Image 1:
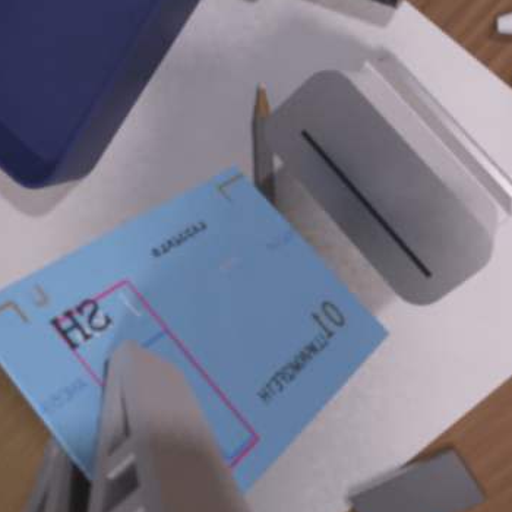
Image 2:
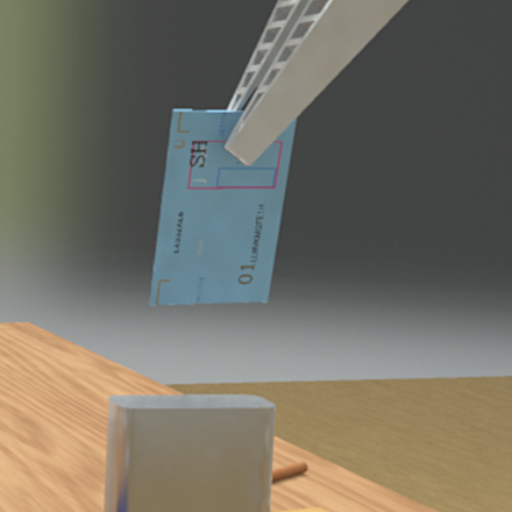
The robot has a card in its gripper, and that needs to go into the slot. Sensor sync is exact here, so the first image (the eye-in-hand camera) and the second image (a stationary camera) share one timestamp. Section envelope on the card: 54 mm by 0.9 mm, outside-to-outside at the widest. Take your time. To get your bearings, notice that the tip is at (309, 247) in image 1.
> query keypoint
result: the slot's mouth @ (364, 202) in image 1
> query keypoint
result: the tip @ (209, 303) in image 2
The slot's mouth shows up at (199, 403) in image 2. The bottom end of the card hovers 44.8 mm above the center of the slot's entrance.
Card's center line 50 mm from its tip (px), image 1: (188, 340)
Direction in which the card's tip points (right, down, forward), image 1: [0.61, -0.30, 0.73]
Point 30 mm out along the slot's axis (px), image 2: (202, 335)
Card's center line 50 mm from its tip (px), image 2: (224, 194)
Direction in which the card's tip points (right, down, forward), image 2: [-0.10, 0.92, 0.37]
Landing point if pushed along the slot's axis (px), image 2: (204, 406)
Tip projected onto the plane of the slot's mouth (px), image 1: (346, 217)
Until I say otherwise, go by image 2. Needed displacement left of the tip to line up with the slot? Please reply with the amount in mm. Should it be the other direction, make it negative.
2.2
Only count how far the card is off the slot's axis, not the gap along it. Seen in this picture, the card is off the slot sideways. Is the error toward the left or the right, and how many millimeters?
Toward the right, 2.2 mm
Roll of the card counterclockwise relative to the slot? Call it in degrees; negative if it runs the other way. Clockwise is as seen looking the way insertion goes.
3
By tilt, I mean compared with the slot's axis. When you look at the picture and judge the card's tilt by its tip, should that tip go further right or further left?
The tip should go further right.
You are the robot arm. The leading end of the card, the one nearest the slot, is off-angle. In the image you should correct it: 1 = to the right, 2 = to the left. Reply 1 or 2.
1
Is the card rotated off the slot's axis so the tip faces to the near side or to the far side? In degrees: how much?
Far side, 18°
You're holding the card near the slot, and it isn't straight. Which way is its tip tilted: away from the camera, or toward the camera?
away
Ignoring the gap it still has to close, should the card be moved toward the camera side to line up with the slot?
No
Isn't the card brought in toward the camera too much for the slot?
Yes
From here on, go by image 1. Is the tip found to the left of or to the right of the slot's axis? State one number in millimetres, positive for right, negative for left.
-5.1
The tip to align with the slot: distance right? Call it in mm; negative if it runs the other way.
5.1
